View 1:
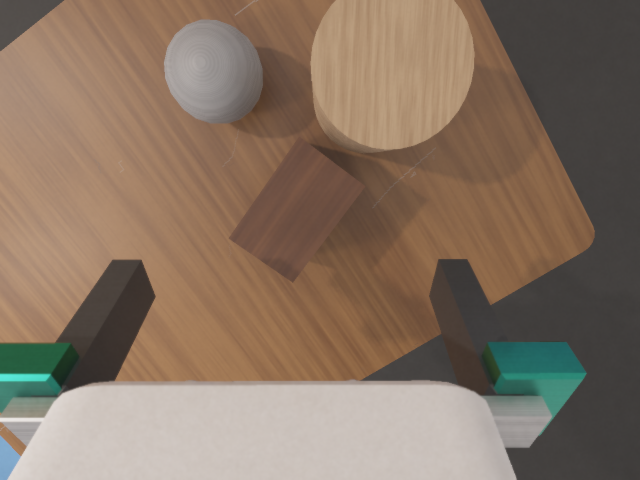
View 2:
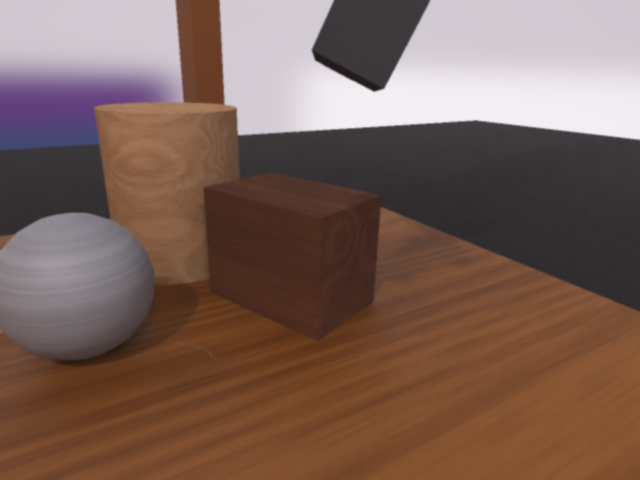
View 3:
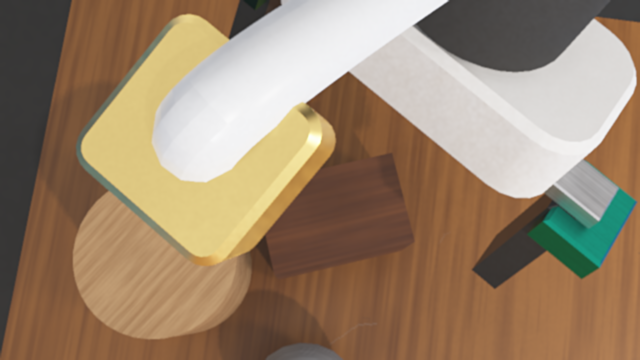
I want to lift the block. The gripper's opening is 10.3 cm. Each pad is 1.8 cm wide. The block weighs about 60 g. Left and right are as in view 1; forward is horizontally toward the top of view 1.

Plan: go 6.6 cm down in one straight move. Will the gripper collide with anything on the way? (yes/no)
no
